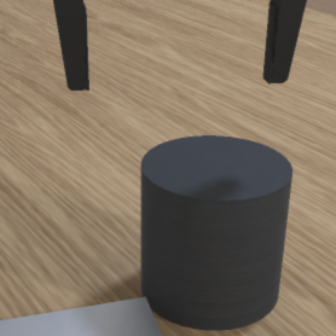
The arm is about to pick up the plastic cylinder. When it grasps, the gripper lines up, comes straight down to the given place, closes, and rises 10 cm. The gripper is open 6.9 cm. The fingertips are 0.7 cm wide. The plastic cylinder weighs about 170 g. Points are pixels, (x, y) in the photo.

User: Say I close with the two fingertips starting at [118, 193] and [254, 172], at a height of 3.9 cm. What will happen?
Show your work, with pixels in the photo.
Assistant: Way in: clear.
The fingers overlap it by 2.3 cm from their tips.
They meet a corner or a slope.
That's too steep for friction to hold.
Answer: It slips out as the fingers close.
